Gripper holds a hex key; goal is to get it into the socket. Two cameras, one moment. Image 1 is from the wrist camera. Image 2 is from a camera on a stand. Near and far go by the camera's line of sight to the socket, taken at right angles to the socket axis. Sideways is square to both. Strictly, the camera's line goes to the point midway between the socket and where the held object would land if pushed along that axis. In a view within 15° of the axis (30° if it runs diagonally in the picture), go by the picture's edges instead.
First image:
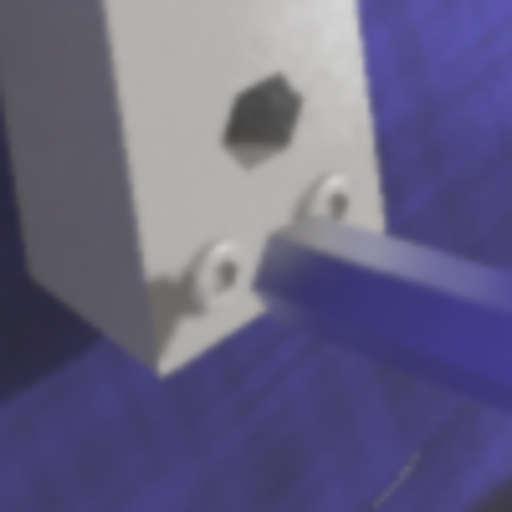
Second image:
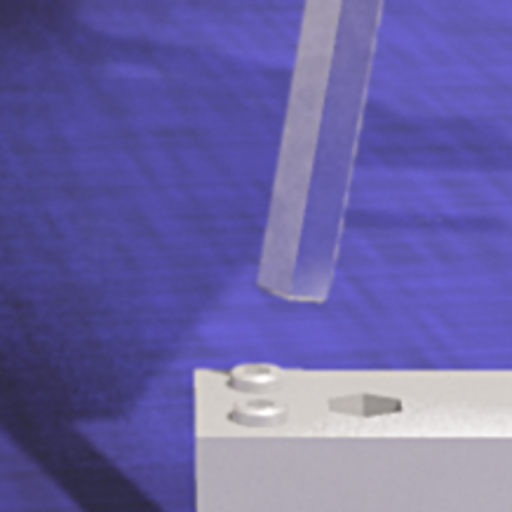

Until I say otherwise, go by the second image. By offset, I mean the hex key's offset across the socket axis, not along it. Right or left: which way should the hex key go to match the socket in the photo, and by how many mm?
Right, 6.3 mm

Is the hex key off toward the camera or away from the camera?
away from the camera

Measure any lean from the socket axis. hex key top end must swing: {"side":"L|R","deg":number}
{"side":"L","deg":10}

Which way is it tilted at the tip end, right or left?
left

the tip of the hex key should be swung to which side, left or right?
right
